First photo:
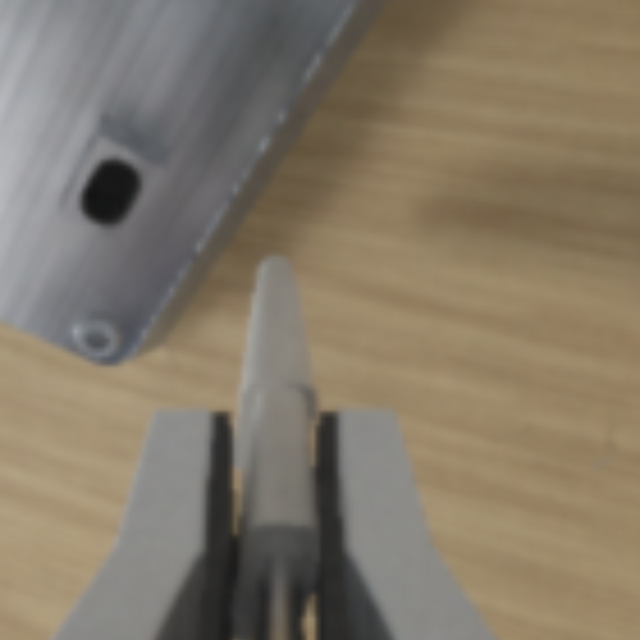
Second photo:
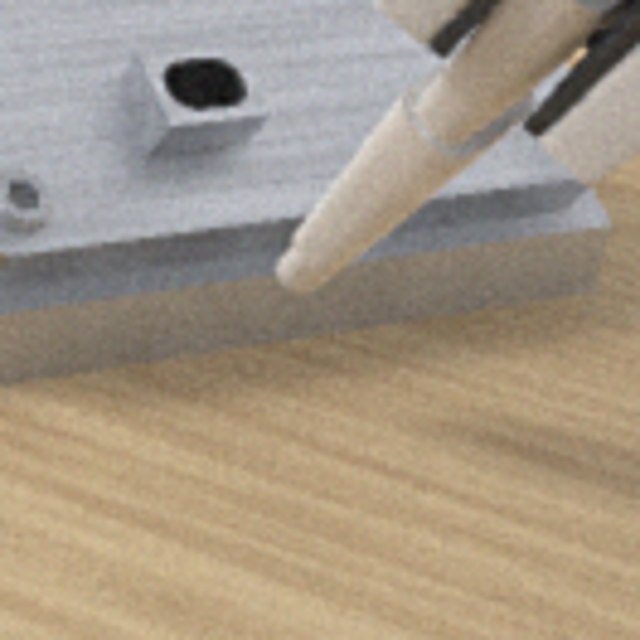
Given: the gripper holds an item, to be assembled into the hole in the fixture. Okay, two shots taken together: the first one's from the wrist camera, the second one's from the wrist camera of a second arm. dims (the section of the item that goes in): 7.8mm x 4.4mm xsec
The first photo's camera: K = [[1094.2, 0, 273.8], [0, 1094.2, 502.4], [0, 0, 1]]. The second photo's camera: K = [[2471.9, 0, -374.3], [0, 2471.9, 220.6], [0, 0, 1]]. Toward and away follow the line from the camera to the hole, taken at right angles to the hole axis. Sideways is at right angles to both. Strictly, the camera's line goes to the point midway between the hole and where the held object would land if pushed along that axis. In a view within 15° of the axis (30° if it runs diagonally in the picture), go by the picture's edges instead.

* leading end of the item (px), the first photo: [273, 280]
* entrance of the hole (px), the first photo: [110, 193]
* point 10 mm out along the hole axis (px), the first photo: [101, 235]
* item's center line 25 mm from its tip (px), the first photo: [273, 401]
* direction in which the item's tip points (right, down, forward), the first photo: [0.00, -0.70, 0.71]
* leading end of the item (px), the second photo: [306, 268]
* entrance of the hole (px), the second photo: [205, 83]
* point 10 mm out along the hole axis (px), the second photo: [249, 28]
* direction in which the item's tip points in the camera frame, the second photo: [-0.26, 0.51, 0.82]
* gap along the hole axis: 2 mm
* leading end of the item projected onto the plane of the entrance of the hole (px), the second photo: [298, 275]
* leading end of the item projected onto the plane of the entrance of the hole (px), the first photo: [273, 273]
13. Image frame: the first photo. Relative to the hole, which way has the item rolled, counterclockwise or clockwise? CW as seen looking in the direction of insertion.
counterclockwise
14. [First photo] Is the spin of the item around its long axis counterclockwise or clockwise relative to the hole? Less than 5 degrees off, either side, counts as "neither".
counterclockwise
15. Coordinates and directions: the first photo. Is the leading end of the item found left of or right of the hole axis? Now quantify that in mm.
22 mm right
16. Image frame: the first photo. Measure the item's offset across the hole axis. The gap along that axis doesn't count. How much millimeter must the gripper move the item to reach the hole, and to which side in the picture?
22 mm to the left
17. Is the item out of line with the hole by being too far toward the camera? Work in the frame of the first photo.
No
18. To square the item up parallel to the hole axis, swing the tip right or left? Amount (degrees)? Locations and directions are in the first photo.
0 degrees
